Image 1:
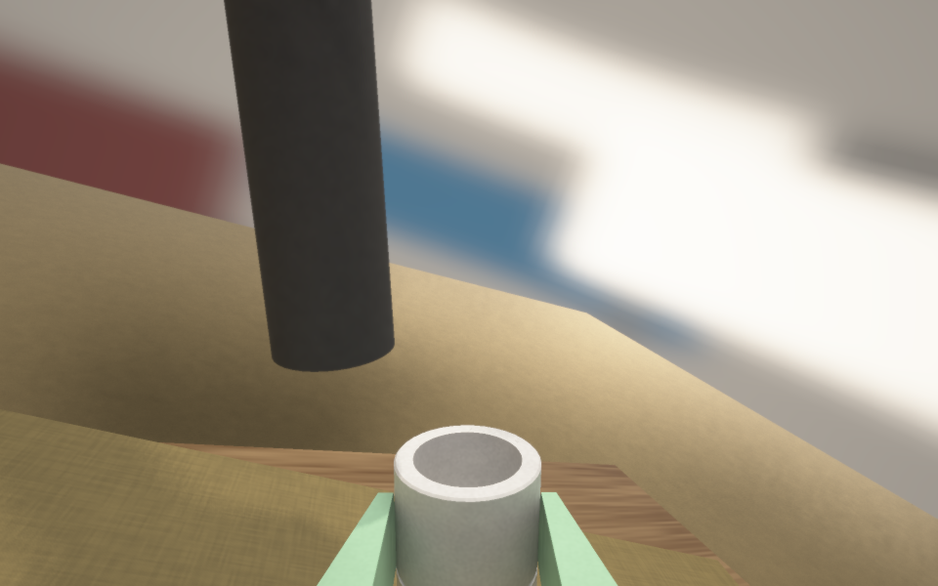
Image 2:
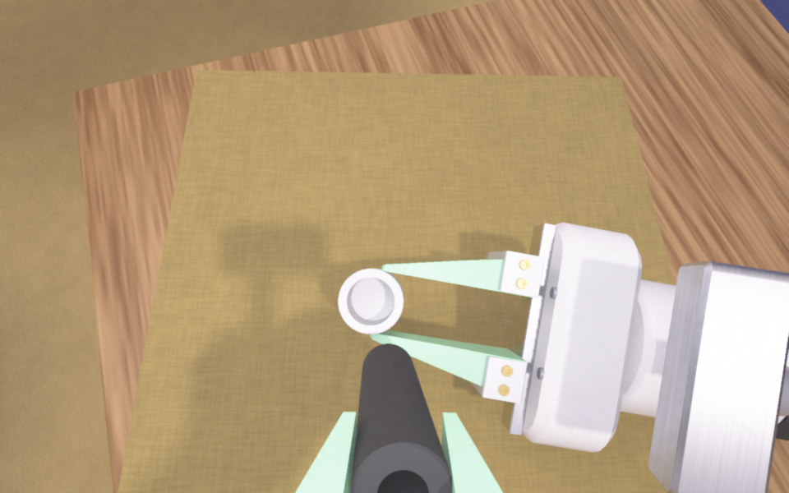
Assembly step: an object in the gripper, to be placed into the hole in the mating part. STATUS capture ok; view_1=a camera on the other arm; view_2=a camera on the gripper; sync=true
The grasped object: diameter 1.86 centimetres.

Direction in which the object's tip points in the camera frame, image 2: [-0.04, 0.00, 1.00]
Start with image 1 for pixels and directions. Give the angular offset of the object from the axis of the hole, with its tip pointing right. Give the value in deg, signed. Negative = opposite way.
+2
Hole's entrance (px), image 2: (370, 301)
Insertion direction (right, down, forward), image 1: [-0.01, 0.98, 0.21]
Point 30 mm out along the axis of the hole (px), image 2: (365, 307)
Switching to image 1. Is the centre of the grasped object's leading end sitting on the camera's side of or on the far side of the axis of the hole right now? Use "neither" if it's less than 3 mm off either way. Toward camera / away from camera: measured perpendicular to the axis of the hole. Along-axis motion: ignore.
Camera's side
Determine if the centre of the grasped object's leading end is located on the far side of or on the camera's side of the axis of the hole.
Camera's side
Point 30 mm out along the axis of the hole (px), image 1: (468, 300)
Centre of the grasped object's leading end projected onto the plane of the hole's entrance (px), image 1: (341, 492)
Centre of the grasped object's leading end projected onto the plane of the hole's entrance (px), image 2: (389, 356)
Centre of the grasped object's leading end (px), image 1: (334, 347)
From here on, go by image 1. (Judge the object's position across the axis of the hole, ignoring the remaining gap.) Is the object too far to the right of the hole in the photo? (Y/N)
N
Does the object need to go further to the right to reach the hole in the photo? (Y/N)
Y
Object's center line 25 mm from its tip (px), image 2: (390, 390)
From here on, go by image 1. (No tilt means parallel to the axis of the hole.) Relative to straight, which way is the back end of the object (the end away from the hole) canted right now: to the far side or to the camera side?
Camera side
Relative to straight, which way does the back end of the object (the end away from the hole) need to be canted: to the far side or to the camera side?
Far side
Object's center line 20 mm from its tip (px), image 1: (321, 218)
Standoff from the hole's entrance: 25 mm
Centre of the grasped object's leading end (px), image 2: (388, 369)
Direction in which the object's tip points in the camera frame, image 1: [0.03, 0.96, 0.27]
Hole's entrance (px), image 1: (467, 457)
